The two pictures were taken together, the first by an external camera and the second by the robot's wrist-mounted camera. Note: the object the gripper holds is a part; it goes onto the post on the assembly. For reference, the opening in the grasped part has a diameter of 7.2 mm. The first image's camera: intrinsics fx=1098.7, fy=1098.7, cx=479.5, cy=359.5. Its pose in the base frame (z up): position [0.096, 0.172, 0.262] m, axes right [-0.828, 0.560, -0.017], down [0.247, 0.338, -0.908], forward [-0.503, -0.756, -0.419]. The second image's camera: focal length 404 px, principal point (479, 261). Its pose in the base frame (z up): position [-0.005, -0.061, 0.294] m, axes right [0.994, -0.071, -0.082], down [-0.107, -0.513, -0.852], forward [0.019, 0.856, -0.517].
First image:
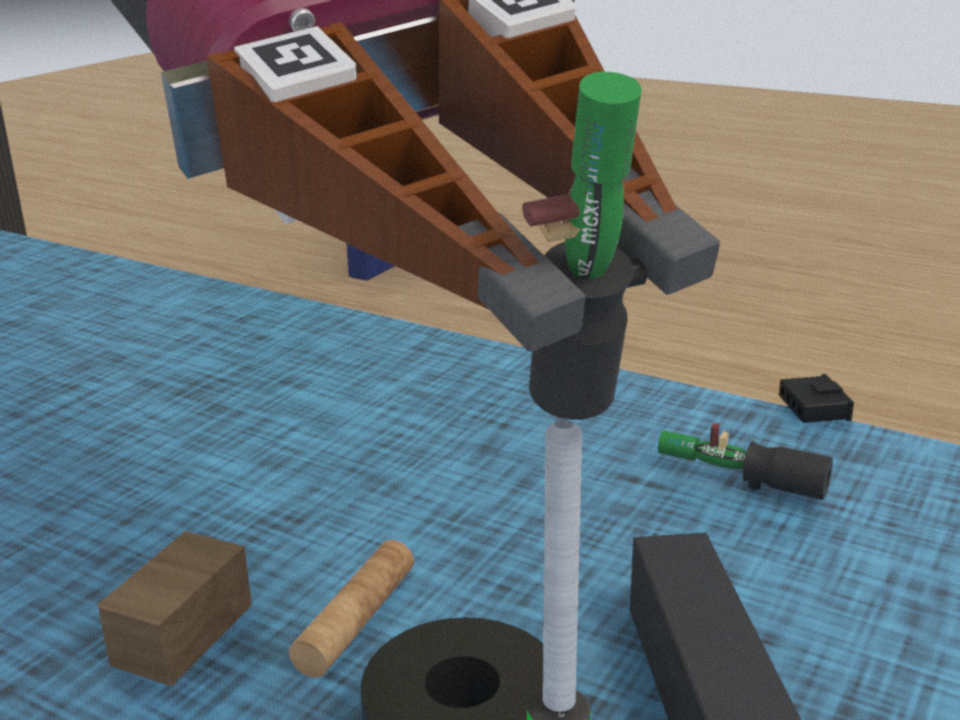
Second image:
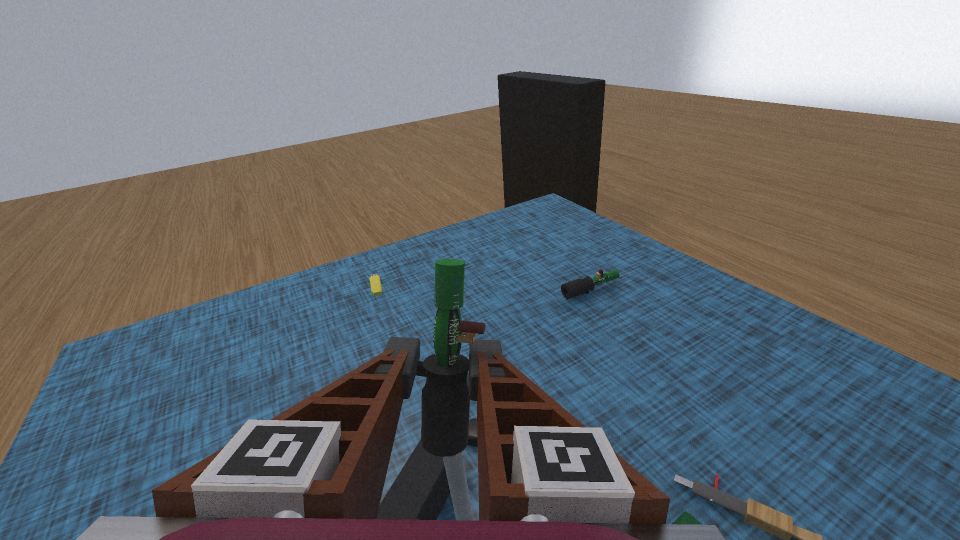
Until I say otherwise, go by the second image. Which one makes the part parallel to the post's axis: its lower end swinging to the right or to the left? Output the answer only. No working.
Right

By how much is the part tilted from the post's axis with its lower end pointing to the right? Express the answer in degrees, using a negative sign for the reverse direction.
-11

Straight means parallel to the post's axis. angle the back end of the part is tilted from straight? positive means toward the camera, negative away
-16°

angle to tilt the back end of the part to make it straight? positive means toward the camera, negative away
+16°
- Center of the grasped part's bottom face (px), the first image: (571, 389)
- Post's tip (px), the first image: (563, 424)
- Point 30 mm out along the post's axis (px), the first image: (566, 275)
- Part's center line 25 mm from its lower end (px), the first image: (584, 287)
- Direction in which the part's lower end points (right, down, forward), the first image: [-0.03, 0.72, 0.70]
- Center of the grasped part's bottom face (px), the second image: (444, 441)
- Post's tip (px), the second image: (451, 452)
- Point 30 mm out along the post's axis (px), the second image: (440, 395)
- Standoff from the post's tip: 6.9 mm
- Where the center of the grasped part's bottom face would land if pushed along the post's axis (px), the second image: (447, 453)
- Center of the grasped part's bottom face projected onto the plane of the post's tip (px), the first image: (571, 421)

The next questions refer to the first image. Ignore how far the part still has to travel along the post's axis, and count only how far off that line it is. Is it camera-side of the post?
No.

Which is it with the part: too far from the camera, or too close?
Too far from the camera, 1.0 mm.
